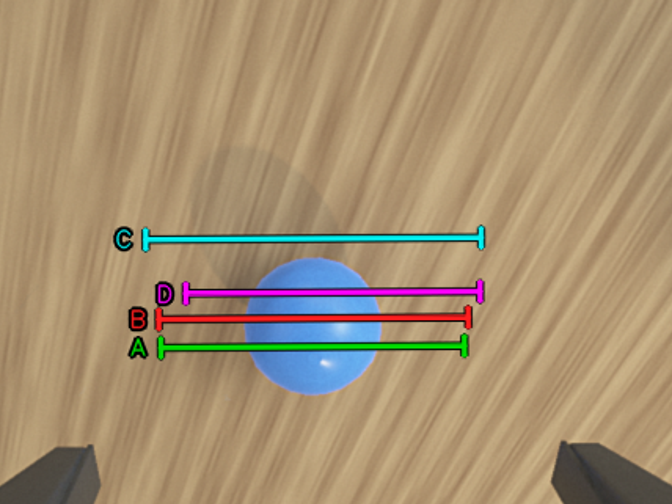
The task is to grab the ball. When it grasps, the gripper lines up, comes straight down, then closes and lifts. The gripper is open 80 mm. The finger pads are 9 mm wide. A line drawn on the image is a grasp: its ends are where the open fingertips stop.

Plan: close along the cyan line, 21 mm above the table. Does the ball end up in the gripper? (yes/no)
no
